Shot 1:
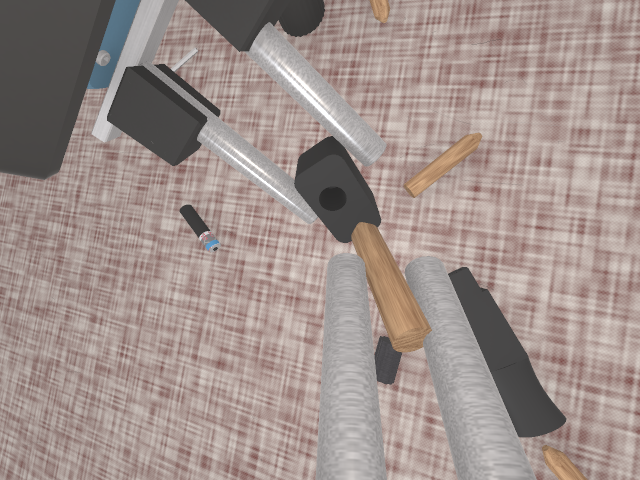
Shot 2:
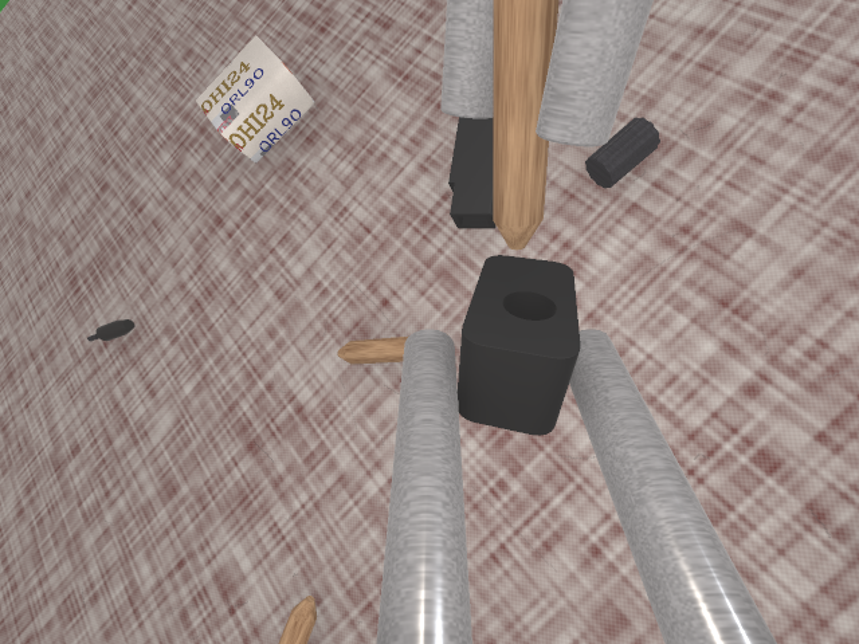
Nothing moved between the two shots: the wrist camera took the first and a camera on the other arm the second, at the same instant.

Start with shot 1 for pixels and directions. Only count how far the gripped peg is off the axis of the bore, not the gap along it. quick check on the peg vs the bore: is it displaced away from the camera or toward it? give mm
away from the camera, 10.8 mm
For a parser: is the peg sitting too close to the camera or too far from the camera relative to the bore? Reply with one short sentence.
It is too far from the camera.
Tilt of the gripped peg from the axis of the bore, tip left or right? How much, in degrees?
8° left
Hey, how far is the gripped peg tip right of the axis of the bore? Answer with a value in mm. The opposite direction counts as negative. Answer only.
10.0
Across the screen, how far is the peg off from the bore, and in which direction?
10.0 mm to the right
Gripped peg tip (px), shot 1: [360, 225]
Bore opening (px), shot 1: [332, 199]
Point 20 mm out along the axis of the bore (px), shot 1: [334, 226]
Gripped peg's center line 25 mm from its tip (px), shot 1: [379, 265]
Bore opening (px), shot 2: [529, 305]
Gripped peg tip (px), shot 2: [516, 247]
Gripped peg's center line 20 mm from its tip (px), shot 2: [520, 156]
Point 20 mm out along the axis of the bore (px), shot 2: [547, 215]
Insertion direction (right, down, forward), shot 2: [-0.02, 0.81, 0.59]
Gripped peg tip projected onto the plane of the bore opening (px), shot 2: [512, 273]
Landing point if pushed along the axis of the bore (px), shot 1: [358, 216]
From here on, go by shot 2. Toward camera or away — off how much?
13.8 mm away from the camera.
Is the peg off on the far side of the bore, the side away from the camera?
Yes
